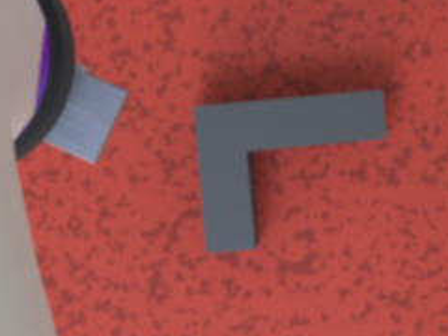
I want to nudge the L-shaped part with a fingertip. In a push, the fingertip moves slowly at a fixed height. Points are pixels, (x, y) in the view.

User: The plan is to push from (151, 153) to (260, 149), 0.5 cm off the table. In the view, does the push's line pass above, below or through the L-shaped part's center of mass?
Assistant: Through it

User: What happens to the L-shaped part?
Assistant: It slides along with almost no turn.
